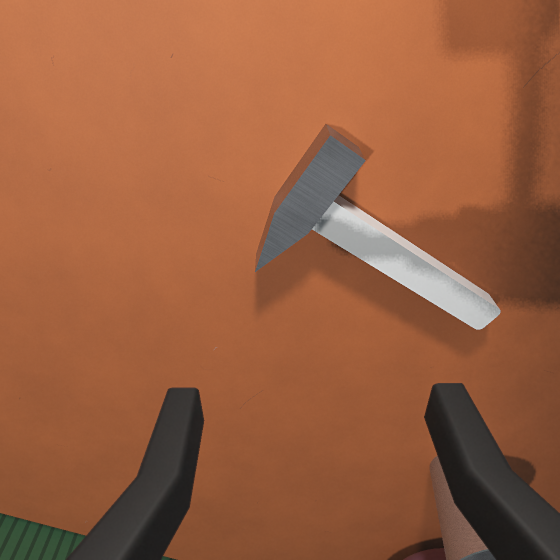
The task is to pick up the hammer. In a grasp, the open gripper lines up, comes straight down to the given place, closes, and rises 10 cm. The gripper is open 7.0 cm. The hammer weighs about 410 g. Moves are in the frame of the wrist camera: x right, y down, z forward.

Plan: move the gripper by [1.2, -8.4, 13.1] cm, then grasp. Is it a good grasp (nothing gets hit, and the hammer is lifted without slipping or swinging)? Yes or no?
Yes

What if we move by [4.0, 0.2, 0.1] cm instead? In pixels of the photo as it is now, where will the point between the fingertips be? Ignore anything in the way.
[443, 411]

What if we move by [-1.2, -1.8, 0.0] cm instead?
[275, 346]

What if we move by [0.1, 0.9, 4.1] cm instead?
[309, 397]

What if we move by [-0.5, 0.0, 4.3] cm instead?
[294, 373]
